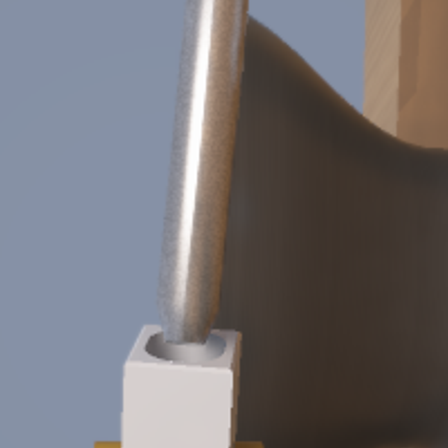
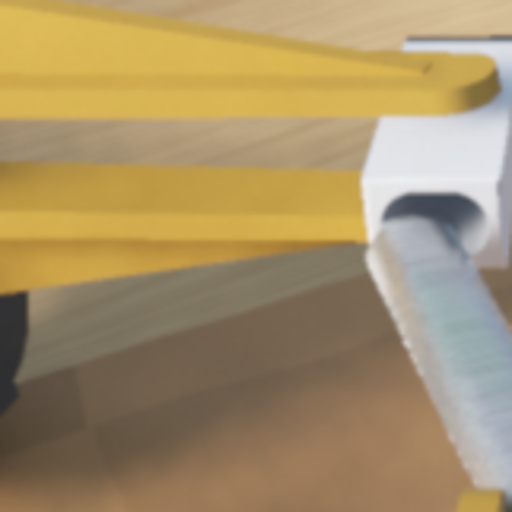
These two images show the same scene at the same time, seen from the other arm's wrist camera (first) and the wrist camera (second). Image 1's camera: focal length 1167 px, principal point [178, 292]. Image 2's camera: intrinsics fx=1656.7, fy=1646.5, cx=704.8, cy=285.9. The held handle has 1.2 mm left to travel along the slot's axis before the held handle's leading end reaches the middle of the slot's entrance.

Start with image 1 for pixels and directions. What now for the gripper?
Tilt the held handle's tail end 3° to the left and 21° nearer to the camera, pivoting on its leading end. Shift the held handle 3 mm further from the camera. Then slide it straight in.
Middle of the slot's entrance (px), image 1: [185, 345]
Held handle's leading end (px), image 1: [184, 343]
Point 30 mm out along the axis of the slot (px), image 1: [198, 74]
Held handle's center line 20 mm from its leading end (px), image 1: [201, 164]
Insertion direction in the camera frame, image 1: [-0.04, 0.96, 0.26]
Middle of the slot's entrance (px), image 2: [435, 226]
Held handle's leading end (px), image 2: [404, 233]
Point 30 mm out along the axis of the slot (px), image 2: [399, 385]
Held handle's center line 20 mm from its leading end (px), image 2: [454, 329]
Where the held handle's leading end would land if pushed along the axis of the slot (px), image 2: [405, 227]
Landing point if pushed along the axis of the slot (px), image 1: [184, 354]
